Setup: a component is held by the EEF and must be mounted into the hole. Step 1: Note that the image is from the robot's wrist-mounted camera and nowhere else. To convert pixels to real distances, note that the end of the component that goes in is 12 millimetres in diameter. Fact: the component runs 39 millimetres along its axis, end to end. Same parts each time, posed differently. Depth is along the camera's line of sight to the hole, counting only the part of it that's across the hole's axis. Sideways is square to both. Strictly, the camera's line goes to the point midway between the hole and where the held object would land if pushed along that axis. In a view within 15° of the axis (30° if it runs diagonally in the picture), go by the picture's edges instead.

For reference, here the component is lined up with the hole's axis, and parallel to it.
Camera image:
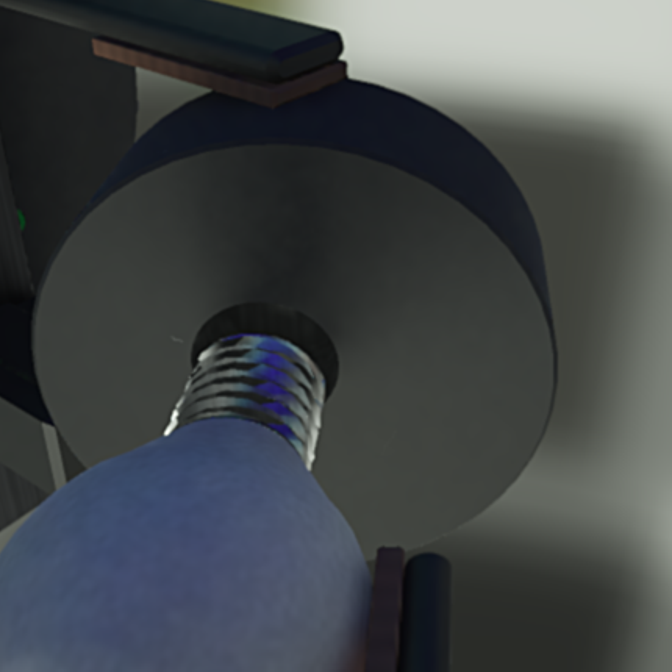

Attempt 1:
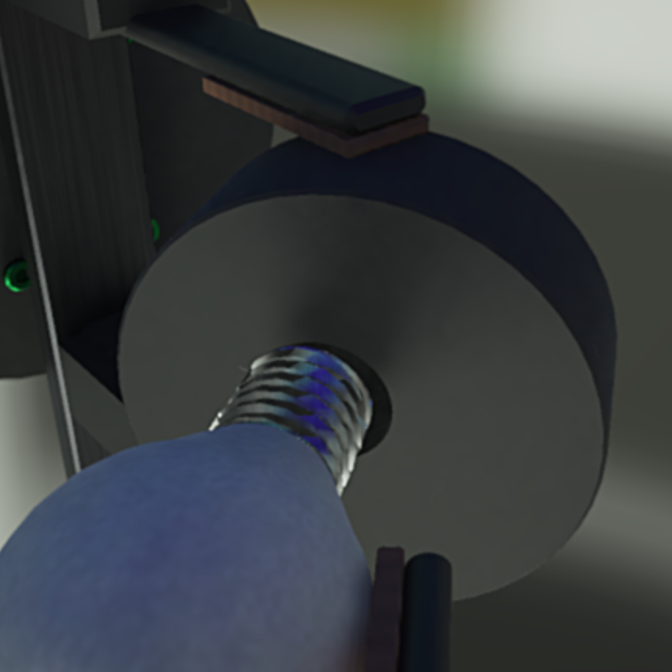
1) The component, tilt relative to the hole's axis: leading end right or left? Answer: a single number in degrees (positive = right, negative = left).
-1

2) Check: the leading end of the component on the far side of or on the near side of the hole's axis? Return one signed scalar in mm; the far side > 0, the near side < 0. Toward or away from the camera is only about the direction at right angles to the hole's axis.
-3.5

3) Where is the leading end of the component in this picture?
(309, 398)

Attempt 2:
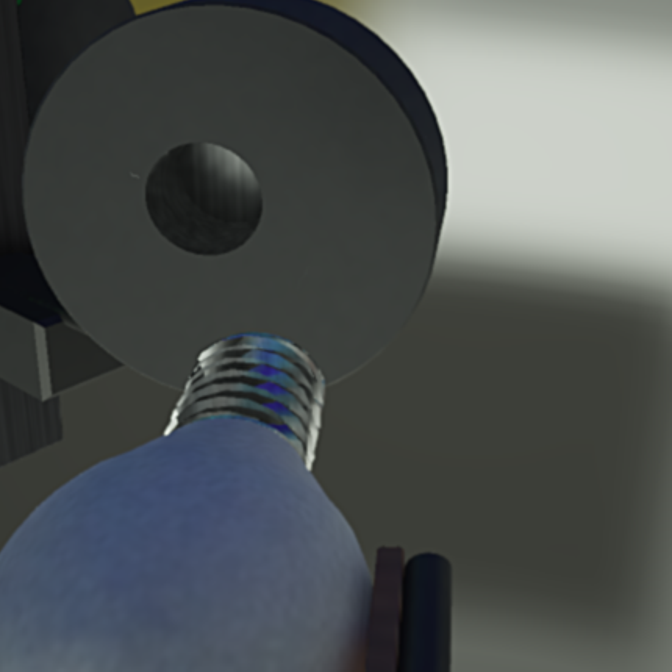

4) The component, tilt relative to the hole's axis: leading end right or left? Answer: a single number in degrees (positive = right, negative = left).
-3

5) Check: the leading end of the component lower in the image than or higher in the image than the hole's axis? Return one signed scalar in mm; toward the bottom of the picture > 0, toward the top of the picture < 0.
+8.3

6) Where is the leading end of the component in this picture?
(259, 383)

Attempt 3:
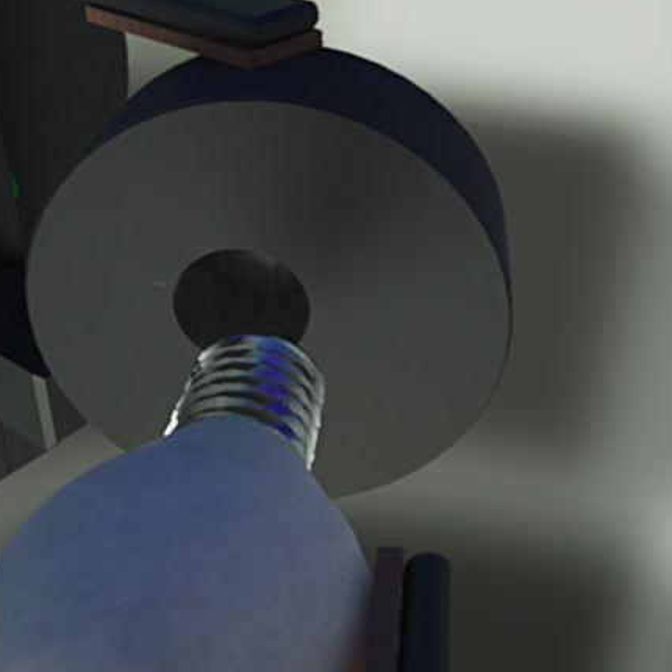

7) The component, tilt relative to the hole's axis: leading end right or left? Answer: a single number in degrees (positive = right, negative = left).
0

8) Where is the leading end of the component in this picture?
(259, 383)

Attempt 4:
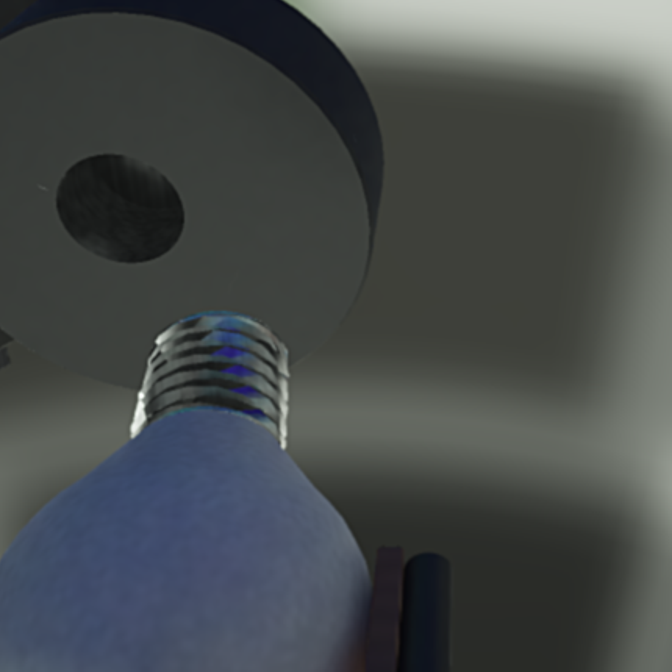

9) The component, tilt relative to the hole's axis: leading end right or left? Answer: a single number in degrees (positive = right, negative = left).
-8

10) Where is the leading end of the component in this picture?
(220, 359)
